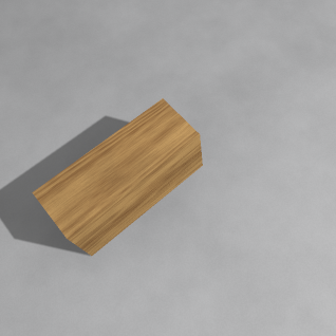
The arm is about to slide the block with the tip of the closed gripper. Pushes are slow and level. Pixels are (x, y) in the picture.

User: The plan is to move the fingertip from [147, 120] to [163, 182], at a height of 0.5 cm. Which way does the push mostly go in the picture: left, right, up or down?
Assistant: down

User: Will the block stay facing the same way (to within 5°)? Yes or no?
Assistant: No
